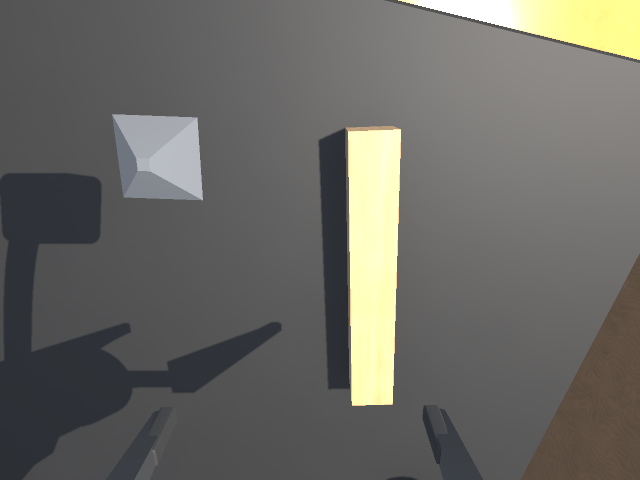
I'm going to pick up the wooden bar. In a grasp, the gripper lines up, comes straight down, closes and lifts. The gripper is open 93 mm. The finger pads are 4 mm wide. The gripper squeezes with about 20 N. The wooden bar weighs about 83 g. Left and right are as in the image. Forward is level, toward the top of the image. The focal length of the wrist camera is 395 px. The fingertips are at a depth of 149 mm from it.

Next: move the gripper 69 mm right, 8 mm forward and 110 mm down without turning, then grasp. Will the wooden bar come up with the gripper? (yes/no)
yes

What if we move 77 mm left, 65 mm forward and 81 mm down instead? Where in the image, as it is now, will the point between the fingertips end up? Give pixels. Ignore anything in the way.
[155, 193]

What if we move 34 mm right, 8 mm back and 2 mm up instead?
[389, 433]

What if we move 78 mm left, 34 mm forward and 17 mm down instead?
[99, 310]

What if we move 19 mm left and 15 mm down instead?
[254, 384]
